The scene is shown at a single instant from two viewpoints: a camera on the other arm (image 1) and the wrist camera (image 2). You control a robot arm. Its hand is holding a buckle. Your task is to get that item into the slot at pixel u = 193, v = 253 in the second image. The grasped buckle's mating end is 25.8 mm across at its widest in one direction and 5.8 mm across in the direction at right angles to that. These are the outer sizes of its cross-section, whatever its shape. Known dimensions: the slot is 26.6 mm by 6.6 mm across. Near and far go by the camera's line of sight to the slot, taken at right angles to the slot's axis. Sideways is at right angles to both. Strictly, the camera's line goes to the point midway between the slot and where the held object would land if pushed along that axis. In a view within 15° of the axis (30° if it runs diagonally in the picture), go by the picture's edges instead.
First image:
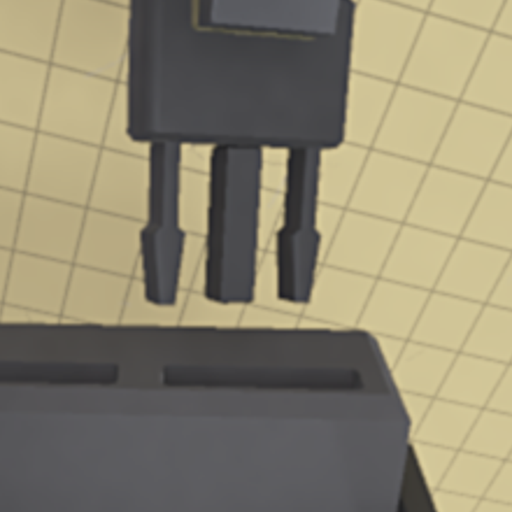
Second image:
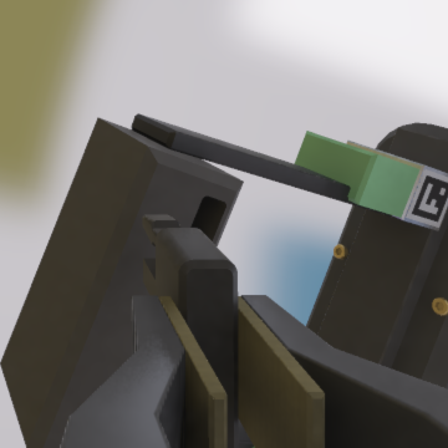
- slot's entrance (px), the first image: [261, 377]
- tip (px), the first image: [228, 302]
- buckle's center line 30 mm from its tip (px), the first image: [240, 72]
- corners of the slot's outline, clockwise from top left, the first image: [162, 364], [357, 368], [365, 390], [161, 385]
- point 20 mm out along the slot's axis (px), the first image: [273, 230]
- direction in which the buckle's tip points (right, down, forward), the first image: [-0.03, 0.96, 0.28]
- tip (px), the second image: [156, 269]
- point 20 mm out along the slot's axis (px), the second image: [244, 295]
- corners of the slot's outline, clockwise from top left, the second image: [204, 194], [228, 202], [184, 310], [159, 303]
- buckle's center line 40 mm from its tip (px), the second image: [210, 362]
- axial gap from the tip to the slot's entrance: 6.1 mm
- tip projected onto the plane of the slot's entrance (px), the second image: [144, 257]
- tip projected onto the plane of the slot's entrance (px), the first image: [226, 342]
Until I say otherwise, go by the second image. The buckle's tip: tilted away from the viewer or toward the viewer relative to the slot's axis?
away
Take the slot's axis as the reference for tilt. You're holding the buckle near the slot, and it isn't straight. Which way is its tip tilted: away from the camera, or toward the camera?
away
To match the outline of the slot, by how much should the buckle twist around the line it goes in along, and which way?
Clockwise, 22°.
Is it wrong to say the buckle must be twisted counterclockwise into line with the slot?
Yes
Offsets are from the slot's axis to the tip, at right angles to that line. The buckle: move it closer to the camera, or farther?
Farther
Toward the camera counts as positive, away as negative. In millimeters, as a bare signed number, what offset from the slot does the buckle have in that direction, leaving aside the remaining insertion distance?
8.8
